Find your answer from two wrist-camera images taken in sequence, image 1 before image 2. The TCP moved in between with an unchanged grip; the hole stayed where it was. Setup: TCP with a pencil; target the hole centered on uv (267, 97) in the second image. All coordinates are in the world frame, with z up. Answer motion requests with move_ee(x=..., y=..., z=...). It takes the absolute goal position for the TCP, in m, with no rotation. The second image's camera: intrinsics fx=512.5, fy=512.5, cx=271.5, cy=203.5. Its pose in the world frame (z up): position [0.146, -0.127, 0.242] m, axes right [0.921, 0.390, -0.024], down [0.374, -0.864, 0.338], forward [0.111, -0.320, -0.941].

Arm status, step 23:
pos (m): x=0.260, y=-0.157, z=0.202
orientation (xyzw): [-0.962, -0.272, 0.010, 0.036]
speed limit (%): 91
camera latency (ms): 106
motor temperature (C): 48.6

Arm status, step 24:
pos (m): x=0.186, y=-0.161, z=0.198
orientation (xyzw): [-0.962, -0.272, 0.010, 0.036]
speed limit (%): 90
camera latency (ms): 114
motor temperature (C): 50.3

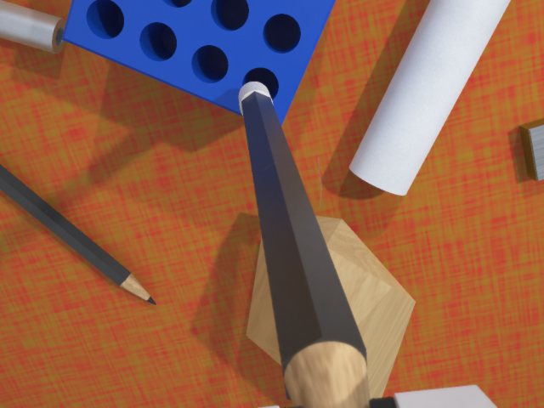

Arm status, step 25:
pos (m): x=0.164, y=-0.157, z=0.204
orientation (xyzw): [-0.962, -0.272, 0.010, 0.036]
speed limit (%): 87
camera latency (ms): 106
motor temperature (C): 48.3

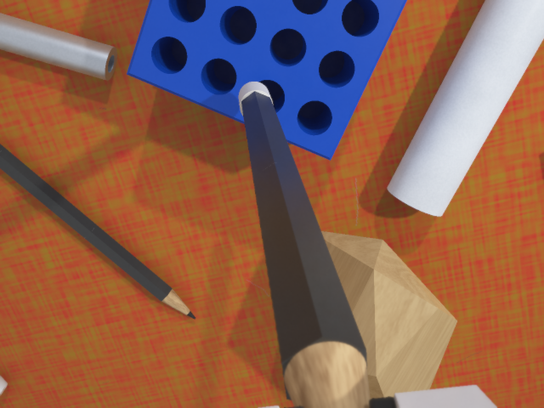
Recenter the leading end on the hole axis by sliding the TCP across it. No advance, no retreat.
move_ee(x=0.169, y=-0.158, z=0.204)
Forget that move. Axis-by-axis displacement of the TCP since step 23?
x=-0.096, y=0.000, z=0.002
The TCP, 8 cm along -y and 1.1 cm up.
move_ee(x=0.164, y=-0.237, z=0.215)
